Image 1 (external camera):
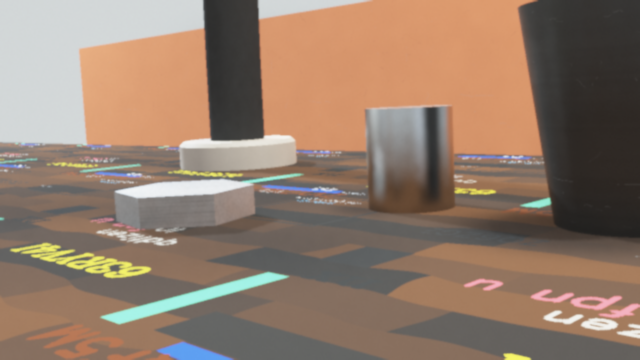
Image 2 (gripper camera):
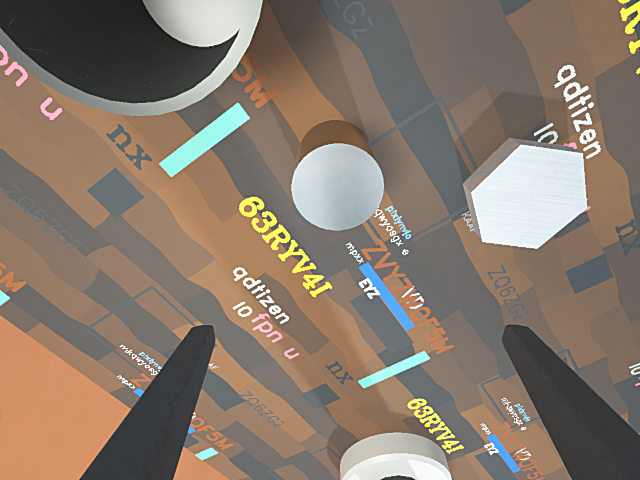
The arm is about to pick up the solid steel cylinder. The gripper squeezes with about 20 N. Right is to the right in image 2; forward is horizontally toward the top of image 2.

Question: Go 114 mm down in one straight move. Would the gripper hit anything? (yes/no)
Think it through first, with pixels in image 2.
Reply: Path of the gripper's tip: [358, 333] to [341, 190]
Height above the table: 106 mm to -8 mm
After 106 mm, a finger hits the table at [255, 190].
Answer: yes
